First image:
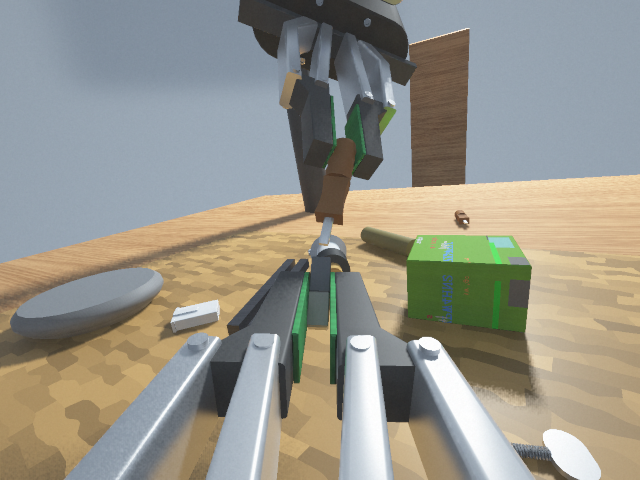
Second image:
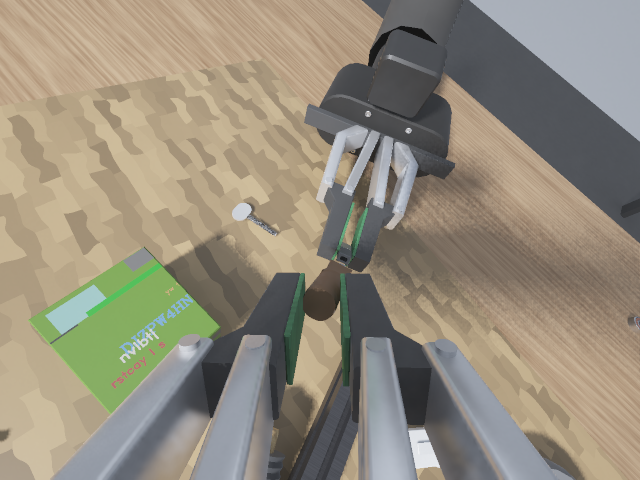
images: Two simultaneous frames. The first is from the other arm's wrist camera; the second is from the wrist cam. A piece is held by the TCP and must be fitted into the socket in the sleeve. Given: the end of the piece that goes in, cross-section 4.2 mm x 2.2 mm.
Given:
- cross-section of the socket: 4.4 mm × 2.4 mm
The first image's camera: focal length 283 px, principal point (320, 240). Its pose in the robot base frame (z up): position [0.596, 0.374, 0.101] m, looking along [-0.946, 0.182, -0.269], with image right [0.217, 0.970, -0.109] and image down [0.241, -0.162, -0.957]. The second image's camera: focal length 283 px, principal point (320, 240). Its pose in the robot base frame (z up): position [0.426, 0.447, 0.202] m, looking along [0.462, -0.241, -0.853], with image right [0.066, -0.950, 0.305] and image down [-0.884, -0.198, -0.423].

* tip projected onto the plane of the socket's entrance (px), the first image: (322, 261)
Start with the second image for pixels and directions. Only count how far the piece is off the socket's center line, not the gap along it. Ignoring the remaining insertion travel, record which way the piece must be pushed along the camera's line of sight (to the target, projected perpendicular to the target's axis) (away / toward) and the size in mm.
Toward, 1.5 mm
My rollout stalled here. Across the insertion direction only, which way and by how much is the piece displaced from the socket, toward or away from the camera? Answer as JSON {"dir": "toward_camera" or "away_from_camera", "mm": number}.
{"dir": "away_from_camera", "mm": 1.5}
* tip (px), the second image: (341, 265)
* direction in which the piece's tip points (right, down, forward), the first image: [-0.19, 0.87, -0.46]
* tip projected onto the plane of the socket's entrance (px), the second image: (342, 261)
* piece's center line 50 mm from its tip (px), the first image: (342, 156)
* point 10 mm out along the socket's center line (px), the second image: (343, 264)
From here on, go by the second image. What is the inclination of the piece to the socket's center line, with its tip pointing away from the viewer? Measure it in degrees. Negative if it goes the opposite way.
+4
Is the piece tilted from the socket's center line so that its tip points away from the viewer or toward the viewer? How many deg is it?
away, 4°
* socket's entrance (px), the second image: (343, 258)
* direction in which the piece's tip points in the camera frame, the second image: [0.22, -0.16, 0.96]
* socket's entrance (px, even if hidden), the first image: (321, 259)
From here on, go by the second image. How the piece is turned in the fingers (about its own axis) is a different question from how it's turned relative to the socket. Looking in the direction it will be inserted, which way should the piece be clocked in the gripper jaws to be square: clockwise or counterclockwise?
Counterclockwise
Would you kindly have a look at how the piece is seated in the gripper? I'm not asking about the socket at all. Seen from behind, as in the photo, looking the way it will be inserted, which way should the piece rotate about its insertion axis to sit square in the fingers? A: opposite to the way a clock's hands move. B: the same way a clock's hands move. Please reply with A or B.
A
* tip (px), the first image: (323, 244)
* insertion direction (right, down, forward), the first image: [-0.06, 0.87, -0.49]
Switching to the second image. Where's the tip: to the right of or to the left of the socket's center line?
left
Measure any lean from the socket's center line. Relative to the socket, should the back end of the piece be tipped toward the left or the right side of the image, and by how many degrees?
Toward the right side, 7 degrees
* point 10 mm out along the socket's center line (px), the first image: (323, 237)
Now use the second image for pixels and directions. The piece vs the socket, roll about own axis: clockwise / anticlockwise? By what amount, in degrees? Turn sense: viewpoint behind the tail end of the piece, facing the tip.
Can't tell exactly from this view: probably between 21° clockwise and 13° anticlockwise. A closer look or another angle would help.
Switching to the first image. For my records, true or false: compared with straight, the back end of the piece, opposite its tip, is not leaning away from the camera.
True
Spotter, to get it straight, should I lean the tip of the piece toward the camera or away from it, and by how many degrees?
Toward the camera, 2°
